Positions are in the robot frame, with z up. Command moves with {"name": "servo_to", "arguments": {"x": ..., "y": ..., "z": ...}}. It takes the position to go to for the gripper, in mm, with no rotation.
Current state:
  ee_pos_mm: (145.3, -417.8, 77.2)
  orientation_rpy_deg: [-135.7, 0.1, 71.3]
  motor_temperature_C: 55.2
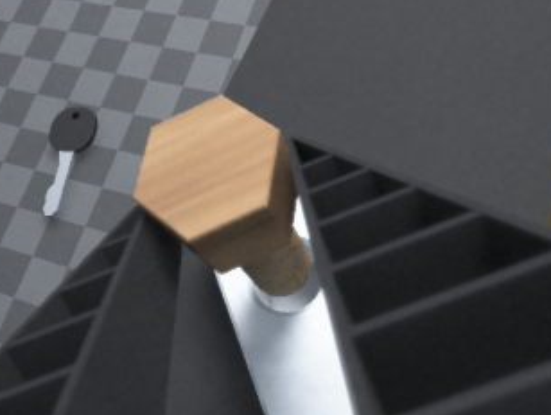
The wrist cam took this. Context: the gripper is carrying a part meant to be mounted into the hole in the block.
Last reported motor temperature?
55.2 C
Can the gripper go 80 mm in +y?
{"name": "servo_to", "arguments": {"x": 145.3, "y": -337.8, "z": 77.2}}
